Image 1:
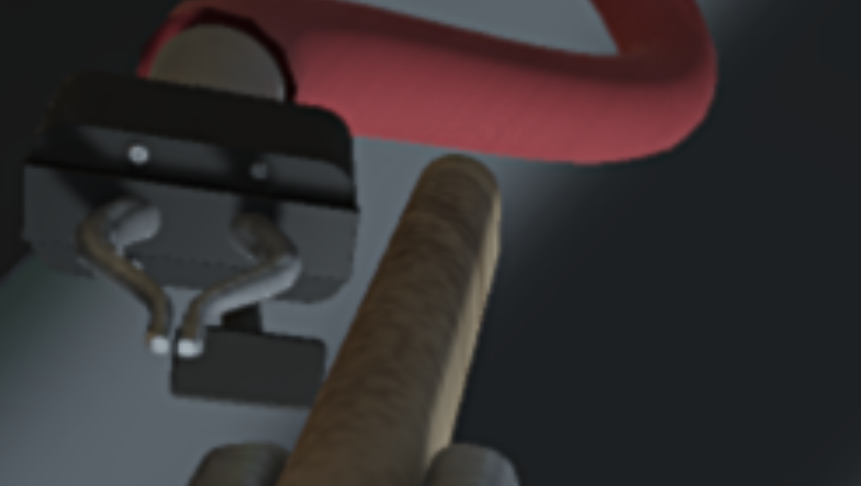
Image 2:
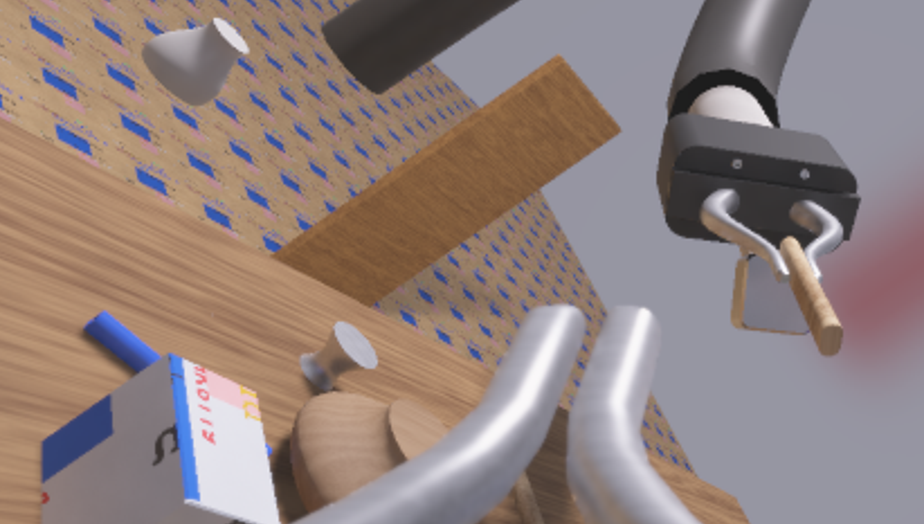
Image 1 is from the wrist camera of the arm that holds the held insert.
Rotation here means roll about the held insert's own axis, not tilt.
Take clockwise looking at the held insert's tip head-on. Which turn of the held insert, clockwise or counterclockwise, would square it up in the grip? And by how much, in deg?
Clockwise, 5°
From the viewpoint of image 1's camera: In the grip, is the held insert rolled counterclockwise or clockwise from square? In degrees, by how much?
Clockwise, 5°
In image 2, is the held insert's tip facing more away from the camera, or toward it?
Toward
